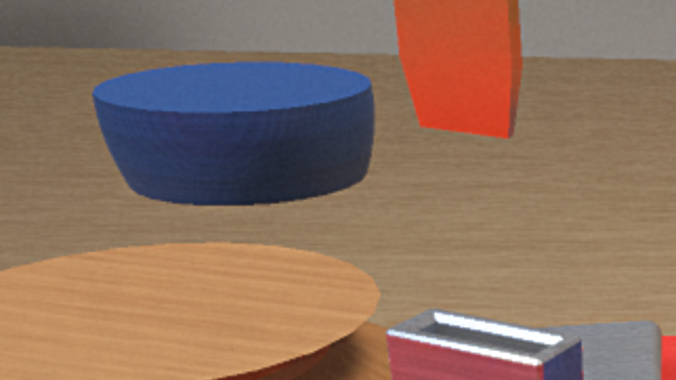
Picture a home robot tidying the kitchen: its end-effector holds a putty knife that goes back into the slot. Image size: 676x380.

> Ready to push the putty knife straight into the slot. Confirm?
Yes. It's lined up and straight, so slide it straight in.
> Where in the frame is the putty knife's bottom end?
(466, 131)
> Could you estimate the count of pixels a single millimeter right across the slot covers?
7.9
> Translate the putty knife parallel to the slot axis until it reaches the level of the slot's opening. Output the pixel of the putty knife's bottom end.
(483, 332)
